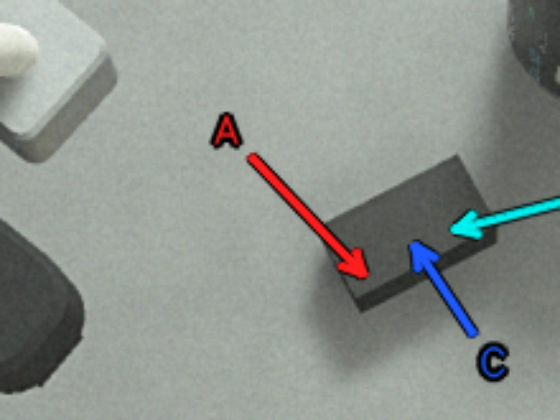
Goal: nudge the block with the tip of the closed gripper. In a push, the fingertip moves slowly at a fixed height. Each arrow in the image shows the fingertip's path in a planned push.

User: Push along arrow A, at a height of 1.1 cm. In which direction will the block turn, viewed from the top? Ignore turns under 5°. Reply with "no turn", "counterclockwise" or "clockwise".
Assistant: counterclockwise
